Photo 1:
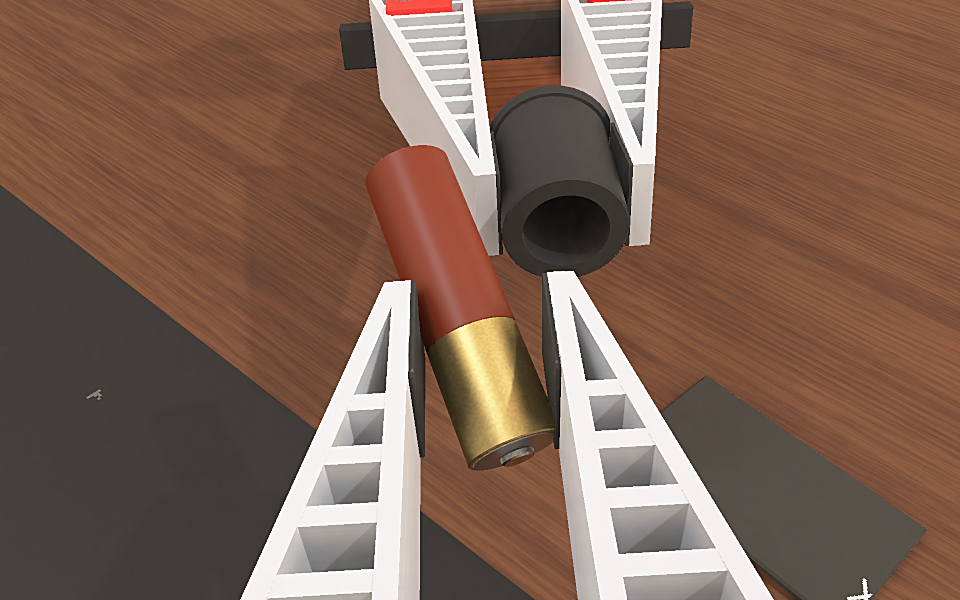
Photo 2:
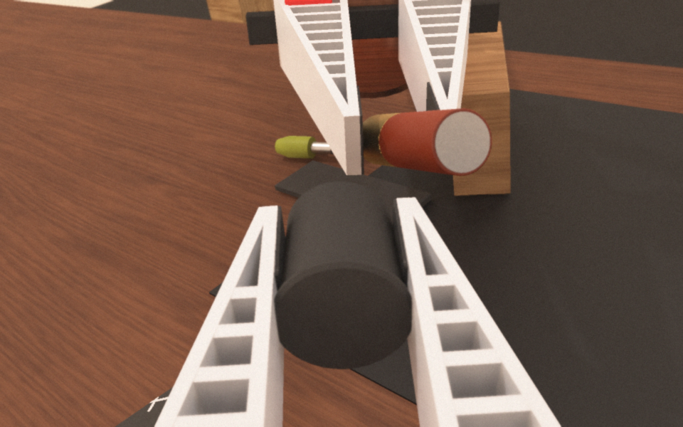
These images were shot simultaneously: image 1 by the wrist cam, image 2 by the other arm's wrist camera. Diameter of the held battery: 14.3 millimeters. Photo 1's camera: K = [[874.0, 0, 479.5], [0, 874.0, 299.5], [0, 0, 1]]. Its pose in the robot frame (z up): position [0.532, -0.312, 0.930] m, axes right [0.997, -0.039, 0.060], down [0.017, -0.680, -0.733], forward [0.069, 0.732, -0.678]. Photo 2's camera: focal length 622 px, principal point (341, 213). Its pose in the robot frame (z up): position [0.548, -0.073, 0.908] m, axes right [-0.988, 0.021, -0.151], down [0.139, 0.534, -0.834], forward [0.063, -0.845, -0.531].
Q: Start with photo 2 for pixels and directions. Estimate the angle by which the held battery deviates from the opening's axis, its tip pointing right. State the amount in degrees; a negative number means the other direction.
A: 21
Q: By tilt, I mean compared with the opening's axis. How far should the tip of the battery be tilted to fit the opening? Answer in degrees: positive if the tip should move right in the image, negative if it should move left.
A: -21°
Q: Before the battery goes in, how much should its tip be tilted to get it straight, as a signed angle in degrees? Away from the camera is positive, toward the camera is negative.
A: +22°
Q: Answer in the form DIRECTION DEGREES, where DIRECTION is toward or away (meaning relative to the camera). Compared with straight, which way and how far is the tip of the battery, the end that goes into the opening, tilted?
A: toward 22
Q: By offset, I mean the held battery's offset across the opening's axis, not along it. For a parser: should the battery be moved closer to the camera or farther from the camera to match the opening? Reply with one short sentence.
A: It should be moved farther from the camera.
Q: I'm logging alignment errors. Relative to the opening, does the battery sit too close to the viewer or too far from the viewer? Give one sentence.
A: It sits too close to the viewer.
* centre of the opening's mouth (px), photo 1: (566, 231)
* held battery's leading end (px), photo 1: (406, 170)
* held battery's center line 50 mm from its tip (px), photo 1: (515, 452)
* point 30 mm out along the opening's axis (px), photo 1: (588, 349)
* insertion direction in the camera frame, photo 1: [-0.04, -0.67, 0.74]
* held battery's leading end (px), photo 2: (463, 142)
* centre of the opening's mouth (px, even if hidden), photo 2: (339, 225)
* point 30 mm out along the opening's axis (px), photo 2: (337, 161)
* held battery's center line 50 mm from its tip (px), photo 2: (379, 139)
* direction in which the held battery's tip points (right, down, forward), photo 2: [0.29, 0.12, -0.95]
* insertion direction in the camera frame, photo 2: [0.02, 0.55, -0.84]
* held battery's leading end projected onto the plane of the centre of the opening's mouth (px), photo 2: (466, 149)
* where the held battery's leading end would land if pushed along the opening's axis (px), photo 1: (406, 159)
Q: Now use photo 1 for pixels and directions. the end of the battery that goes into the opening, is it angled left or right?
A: left
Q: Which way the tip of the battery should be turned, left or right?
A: It should be turned to the right.
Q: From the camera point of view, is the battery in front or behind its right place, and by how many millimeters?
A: In front, 18 mm
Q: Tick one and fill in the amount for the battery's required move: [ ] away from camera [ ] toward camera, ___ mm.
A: Away from camera, 18 mm
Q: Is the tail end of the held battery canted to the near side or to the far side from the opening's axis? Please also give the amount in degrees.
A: far side, 25°
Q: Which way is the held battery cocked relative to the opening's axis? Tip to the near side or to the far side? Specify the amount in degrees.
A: near side, 25°
